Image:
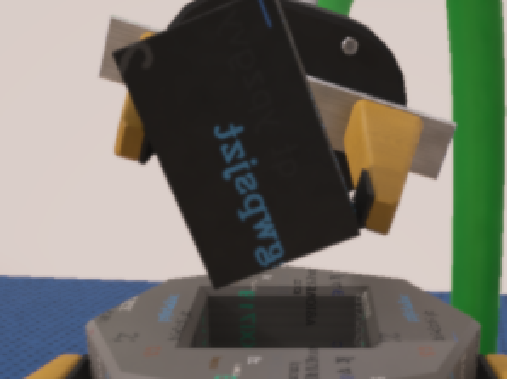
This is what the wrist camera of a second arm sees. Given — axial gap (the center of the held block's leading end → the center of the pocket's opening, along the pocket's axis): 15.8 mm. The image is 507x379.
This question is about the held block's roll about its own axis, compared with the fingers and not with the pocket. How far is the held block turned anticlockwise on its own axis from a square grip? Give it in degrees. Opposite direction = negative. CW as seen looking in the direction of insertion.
-1.8
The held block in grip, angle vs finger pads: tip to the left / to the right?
right
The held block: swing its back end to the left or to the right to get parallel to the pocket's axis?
right
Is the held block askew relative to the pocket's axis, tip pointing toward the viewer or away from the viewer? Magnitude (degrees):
3.2° toward
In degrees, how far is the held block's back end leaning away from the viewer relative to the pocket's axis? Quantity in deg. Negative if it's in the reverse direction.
3.2
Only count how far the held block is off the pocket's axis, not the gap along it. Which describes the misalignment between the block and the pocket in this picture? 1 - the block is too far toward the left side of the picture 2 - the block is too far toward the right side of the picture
2
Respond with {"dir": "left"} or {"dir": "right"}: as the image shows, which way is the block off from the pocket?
{"dir": "right"}
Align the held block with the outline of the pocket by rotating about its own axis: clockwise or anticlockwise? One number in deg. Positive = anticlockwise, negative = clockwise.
0.0
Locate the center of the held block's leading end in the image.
(289, 246)
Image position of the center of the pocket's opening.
(282, 313)
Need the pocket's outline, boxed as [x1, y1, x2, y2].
[186, 287, 372, 344]
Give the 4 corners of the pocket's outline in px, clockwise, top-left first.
(206, 287), (362, 287), (372, 344), (186, 344)
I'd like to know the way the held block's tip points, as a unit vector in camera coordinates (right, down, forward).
[0.36, 0.88, 0.32]
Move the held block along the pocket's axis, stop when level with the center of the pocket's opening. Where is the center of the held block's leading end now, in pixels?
(290, 316)
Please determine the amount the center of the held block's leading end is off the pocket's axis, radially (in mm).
2.7
